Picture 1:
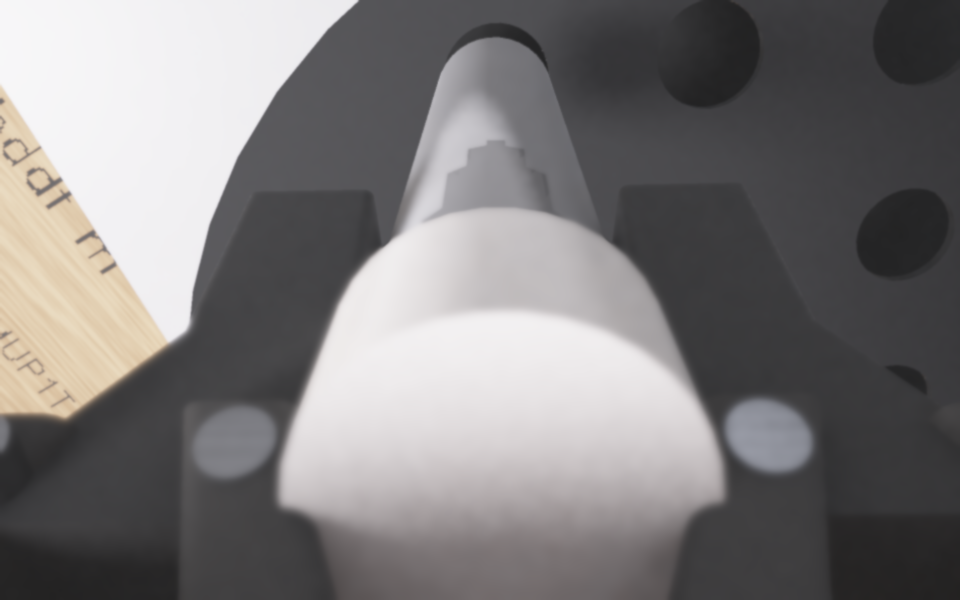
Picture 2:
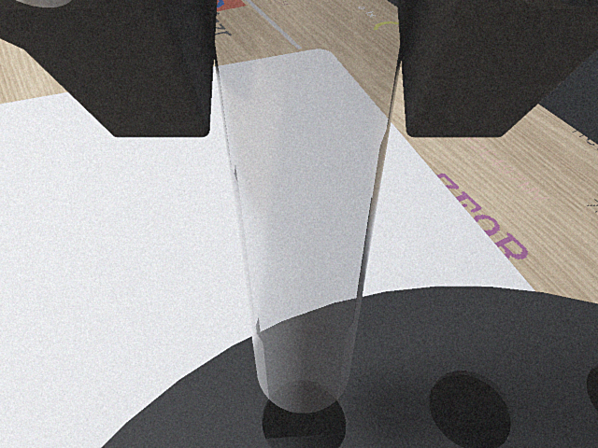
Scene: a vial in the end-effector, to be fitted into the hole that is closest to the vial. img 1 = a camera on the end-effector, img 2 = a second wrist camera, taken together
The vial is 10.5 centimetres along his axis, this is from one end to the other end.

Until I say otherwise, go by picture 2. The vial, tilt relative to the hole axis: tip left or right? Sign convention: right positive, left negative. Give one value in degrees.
1.6
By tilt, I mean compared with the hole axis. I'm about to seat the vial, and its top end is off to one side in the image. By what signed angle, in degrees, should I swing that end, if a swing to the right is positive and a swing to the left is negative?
1.6°
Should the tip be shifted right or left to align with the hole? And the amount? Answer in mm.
1.3 mm right
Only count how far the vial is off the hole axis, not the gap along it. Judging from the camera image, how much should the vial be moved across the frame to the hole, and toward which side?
1.3 mm toward the right
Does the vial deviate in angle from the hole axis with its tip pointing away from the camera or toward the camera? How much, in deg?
2.1° away
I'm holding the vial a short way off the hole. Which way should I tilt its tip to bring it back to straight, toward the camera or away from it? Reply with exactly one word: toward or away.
toward
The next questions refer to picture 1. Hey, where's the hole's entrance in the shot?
(496, 78)
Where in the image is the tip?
(494, 96)
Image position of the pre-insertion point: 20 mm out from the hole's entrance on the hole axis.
(500, 96)
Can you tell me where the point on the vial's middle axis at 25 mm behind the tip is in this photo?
(495, 133)
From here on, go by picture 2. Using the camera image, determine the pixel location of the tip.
(303, 369)
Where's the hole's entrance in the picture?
(304, 419)
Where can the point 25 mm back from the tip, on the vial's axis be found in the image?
(304, 305)
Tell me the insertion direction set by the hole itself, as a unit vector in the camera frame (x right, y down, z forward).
[-0.03, 0.68, 0.73]
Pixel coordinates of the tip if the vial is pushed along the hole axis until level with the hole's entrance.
(299, 417)
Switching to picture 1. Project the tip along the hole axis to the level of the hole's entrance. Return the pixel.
(490, 75)
